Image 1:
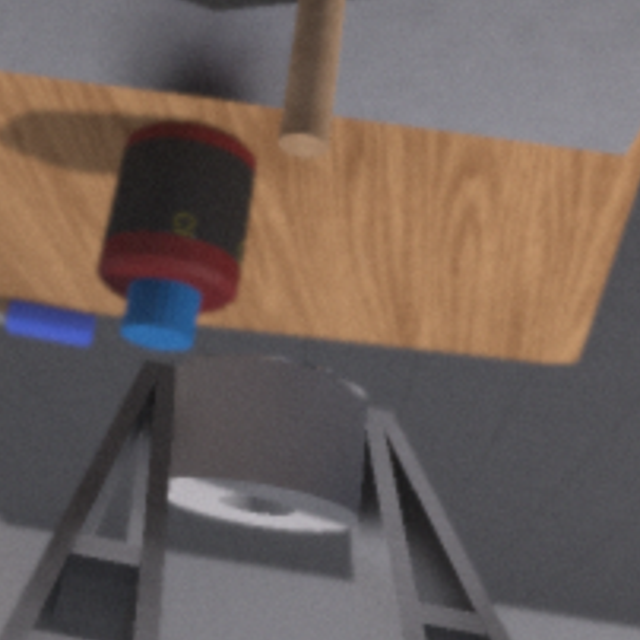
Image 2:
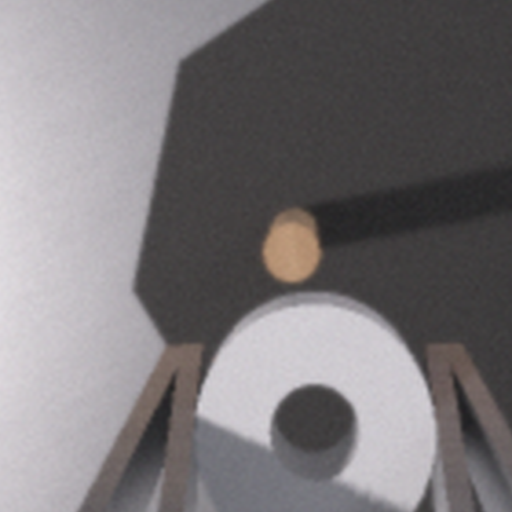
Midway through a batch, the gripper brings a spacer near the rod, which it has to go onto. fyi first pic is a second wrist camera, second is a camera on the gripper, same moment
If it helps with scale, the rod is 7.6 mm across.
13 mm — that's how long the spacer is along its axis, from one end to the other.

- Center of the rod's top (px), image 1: x=303, y=146
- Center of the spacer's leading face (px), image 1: x=271, y=385
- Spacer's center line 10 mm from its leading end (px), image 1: x=260, y=474
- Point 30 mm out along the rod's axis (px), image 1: x=277, y=348
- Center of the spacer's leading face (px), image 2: x=314, y=407
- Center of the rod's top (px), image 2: x=291, y=252
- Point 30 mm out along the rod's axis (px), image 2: x=289, y=271
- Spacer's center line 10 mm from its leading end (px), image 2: x=314, y=425
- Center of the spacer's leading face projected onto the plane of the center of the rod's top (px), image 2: x=312, y=354
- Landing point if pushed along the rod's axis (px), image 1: x=307, y=102

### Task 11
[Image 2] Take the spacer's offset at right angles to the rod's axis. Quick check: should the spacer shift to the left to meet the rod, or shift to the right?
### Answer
It should shift to the left.

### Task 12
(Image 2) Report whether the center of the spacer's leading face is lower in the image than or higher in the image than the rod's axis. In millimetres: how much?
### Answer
13.1 mm lower

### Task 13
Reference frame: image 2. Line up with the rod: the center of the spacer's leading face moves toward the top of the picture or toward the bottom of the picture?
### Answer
Up
